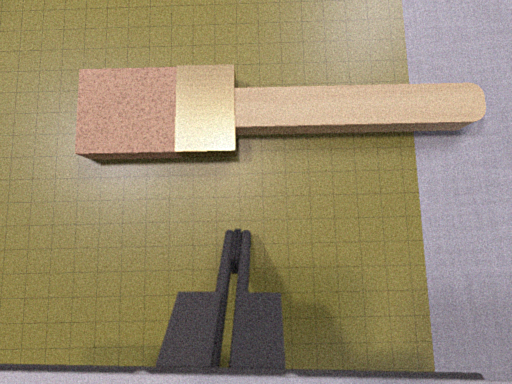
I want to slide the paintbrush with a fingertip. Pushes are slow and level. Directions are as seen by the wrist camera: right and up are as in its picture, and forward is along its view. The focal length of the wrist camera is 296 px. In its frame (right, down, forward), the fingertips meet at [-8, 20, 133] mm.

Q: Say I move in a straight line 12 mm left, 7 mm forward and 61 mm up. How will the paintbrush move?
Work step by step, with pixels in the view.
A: The push goes from [238, 236] to [213, 105].
In the view, it goes mostly up.
The center of mass is at [244, 111].
The push's line passes left of the center of mass.
Pushing up, left of the center of mass, turns it clockwise.
Answer: It slides, and turns clockwise by about 15° (seen from above).

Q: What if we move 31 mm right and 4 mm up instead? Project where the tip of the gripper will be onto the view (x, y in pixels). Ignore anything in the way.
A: [307, 226]
